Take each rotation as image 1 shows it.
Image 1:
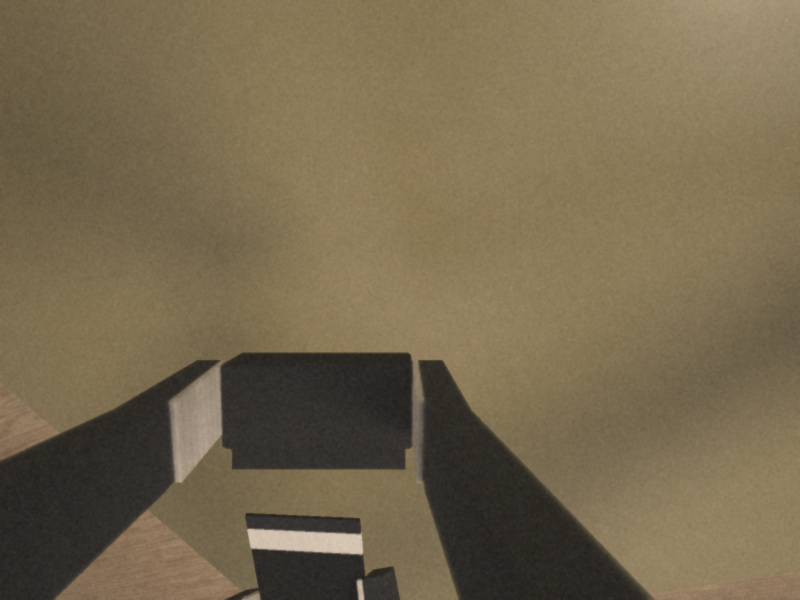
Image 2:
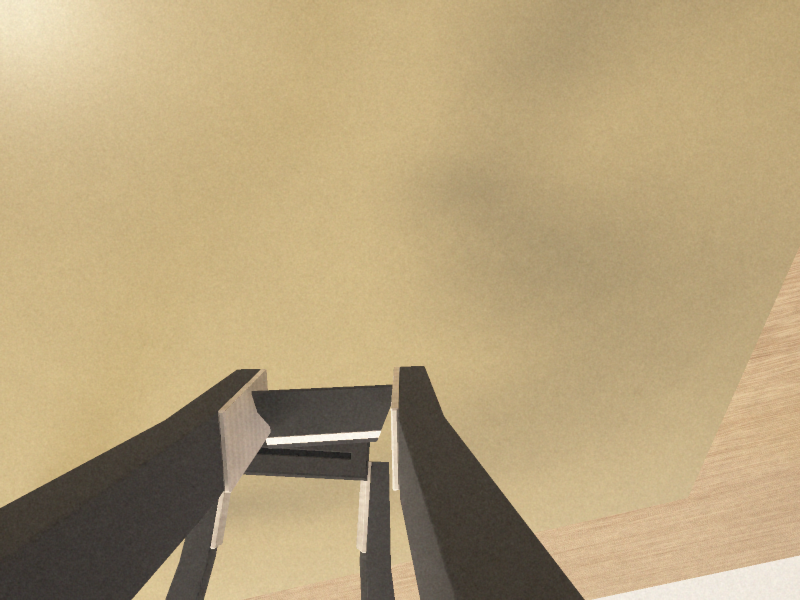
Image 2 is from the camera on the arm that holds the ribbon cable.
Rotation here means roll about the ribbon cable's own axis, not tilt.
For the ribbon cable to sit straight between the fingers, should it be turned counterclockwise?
yes
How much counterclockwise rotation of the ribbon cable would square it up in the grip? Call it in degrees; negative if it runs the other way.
5.6
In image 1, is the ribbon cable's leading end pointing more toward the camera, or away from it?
toward
